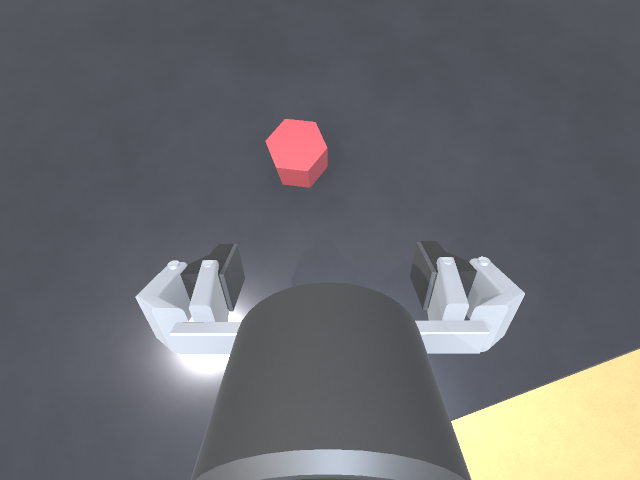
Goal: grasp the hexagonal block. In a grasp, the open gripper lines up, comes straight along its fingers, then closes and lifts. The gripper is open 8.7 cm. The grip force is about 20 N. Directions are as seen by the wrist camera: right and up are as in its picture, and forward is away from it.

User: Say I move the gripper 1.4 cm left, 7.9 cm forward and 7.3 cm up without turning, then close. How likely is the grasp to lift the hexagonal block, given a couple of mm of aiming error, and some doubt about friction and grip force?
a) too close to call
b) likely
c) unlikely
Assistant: a

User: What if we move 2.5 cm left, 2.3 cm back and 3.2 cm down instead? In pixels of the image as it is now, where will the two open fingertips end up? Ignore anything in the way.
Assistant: [169, 339] and [372, 338]

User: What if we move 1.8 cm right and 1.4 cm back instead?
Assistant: [272, 263] and [462, 261]

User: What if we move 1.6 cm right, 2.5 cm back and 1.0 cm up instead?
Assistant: [263, 242] and [469, 239]

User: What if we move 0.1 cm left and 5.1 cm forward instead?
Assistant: [260, 255] and [386, 254]
